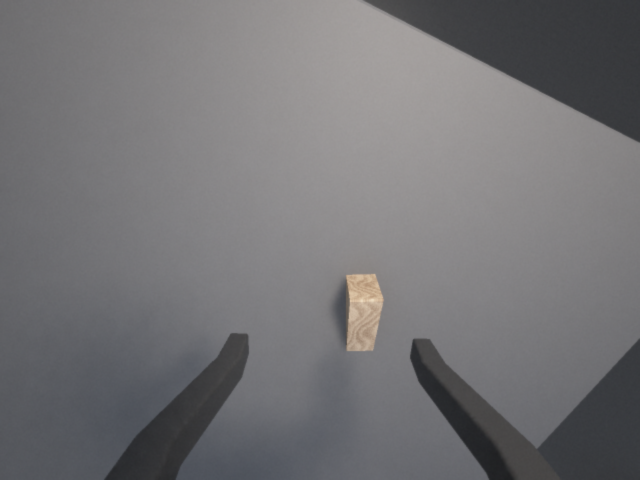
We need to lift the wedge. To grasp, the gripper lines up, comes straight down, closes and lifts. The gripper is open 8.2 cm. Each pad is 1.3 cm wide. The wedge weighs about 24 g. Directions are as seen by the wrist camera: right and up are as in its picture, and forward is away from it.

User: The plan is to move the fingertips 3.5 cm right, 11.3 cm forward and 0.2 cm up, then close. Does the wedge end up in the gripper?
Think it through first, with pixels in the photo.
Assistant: Open fingertips: (319, 300) and (417, 303)
Their height above the table: 0.9 cm
Way in: clear.
The fingers overlap it by 2.5 cm from their tips.
Width at the pads: 2.4 cm
Once gripped, the pads press on it head-on.
Weight: about 24 g
Center of mass: (361, 311), 0.7 cm horizontally from the middle of where it's gripped
The pads can hold that.
Answer: Yes.
